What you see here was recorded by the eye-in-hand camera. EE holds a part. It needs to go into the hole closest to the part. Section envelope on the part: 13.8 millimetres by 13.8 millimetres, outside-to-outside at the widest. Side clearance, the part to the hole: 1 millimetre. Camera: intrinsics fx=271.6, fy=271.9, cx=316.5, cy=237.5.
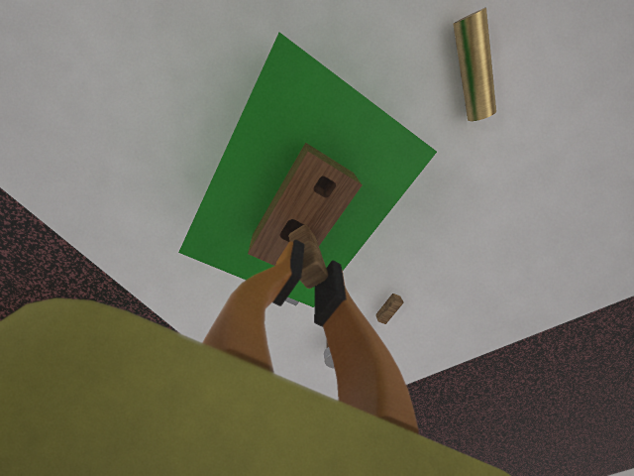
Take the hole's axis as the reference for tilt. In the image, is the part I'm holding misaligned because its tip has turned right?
No
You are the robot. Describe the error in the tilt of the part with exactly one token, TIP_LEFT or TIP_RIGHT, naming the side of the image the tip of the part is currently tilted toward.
TIP_LEFT
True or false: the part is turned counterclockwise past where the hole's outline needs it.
False
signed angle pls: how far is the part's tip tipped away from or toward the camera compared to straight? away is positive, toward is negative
-2.2°
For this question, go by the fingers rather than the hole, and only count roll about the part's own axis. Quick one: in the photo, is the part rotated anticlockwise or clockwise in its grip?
It's rotated clockwise in its grip.
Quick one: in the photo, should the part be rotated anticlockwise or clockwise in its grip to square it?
It should be rotated anticlockwise in its grip.
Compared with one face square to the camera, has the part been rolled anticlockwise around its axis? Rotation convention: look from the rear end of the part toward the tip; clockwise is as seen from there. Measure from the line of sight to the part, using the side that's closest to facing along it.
Yes
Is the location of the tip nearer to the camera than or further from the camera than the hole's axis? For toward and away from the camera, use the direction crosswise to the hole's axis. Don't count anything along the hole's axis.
Further
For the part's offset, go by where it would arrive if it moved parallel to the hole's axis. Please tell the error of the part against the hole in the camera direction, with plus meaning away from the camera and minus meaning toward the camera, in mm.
+2.3 mm
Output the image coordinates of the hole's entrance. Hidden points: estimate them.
(294, 232)
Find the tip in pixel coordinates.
(302, 236)
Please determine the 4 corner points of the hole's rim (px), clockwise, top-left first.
(290, 217), (311, 228), (299, 247), (278, 236)
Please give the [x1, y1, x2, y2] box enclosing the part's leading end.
[289, 224, 314, 247]
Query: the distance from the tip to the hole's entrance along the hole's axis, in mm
1.0 mm
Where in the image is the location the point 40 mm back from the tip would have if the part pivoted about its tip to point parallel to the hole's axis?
(305, 274)
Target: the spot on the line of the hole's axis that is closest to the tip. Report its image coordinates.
(295, 233)
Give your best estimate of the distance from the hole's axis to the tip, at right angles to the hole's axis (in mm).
5.0 mm
